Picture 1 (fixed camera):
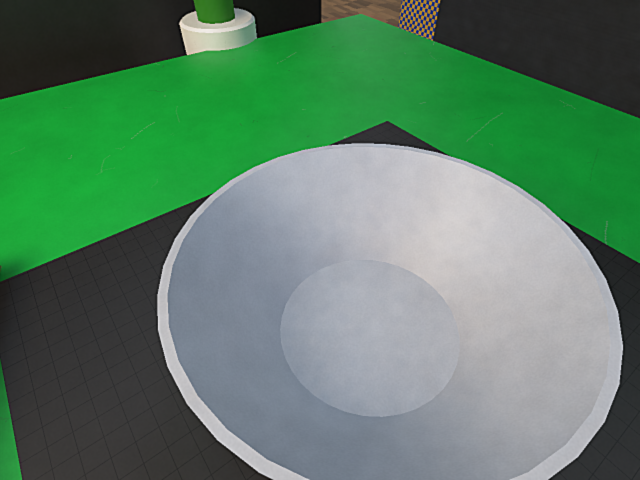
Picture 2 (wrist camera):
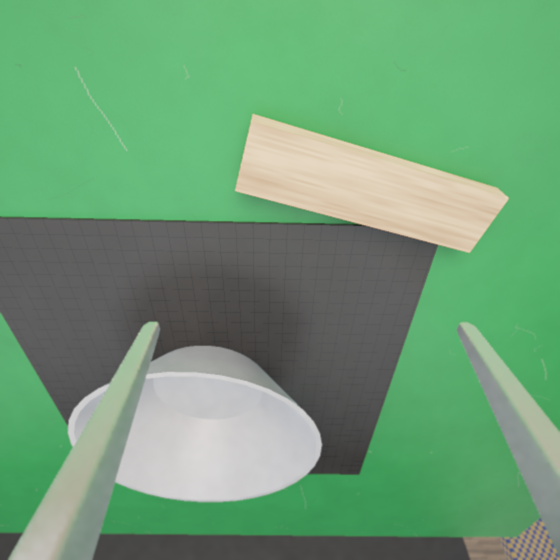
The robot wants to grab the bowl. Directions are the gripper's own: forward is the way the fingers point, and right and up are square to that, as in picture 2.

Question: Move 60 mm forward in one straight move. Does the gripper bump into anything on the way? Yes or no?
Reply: No
